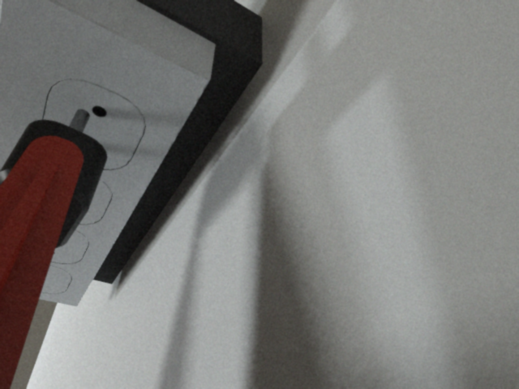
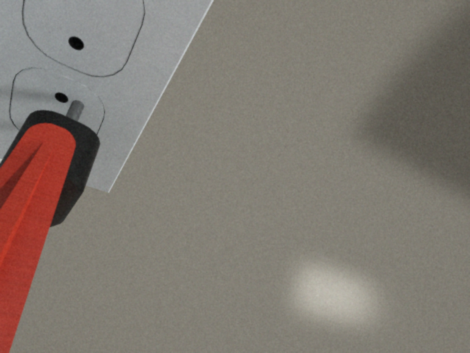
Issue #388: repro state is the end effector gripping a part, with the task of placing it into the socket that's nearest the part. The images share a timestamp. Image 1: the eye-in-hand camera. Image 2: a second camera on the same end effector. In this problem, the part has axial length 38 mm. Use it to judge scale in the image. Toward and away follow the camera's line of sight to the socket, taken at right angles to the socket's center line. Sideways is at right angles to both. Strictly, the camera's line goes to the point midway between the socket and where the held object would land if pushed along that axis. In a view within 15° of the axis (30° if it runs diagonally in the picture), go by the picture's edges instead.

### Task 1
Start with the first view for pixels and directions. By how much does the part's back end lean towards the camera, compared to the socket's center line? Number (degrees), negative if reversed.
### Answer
0

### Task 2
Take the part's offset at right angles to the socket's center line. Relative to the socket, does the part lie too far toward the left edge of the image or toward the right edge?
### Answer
It lies too far toward the left edge.

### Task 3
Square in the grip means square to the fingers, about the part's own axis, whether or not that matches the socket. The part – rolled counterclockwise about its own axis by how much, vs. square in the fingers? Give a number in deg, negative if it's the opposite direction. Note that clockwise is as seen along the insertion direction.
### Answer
-6

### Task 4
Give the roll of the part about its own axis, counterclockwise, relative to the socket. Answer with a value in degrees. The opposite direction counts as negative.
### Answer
-6

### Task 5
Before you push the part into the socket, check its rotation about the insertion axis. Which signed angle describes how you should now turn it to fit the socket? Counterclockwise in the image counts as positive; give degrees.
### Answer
+6°
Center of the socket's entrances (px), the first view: (92, 130)
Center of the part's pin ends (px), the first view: (74, 130)
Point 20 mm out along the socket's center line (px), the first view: (75, 171)
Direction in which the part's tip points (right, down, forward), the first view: [0.00, -0.77, 0.64]
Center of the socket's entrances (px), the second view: (56, 114)
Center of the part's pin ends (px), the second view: (70, 119)
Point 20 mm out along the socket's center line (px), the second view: (37, 151)
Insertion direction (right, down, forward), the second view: [0.00, -0.77, 0.64]
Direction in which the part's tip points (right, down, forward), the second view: [0.00, -0.77, 0.64]
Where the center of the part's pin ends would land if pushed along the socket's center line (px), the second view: (71, 116)
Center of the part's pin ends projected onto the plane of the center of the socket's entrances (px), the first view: (76, 127)
